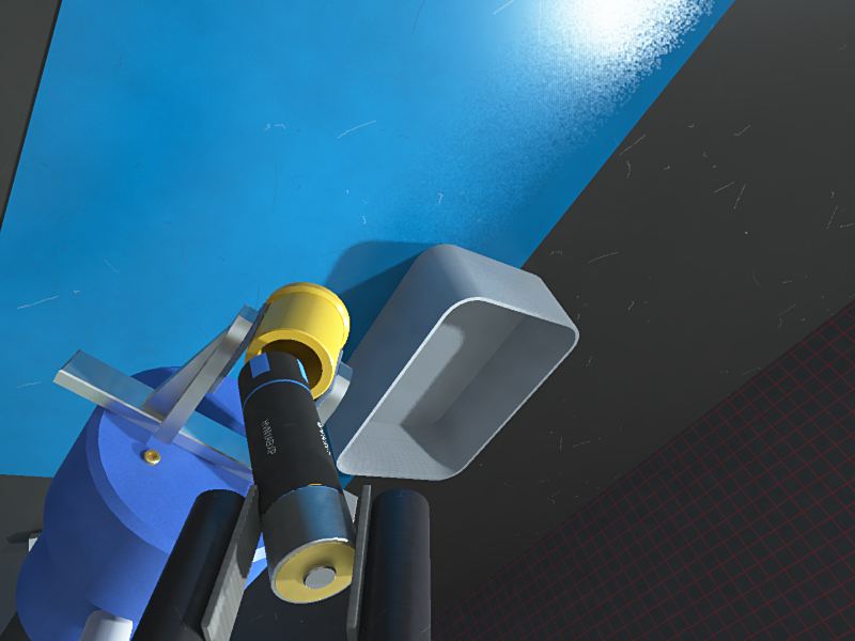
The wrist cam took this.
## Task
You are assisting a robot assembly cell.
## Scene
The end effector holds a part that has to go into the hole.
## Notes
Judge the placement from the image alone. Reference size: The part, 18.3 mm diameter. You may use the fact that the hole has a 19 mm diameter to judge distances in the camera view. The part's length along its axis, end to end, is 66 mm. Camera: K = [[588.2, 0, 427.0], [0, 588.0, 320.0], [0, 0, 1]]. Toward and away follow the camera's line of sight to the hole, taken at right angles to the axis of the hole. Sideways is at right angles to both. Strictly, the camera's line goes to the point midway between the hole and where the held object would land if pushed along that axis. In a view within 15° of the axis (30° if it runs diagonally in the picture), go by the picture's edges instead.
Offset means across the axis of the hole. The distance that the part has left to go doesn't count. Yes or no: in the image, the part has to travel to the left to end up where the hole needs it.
No
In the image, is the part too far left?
Yes
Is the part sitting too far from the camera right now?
Yes
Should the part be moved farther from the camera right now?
No
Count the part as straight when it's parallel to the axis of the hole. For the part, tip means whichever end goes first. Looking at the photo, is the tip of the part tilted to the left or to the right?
To the left.
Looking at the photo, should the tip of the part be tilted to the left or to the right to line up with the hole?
To the right.
